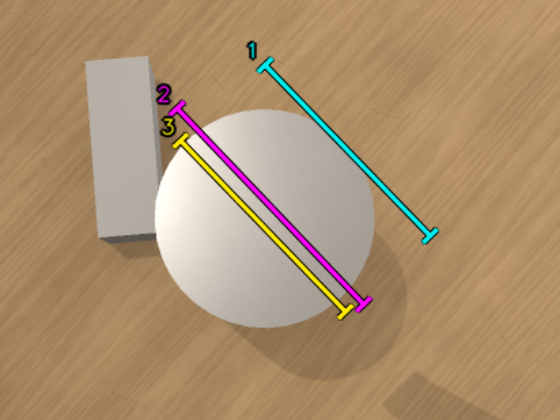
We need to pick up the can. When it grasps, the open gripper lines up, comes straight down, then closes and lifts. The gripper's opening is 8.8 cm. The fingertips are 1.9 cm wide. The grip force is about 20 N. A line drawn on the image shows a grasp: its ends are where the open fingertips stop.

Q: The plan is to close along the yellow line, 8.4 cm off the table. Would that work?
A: Yes.
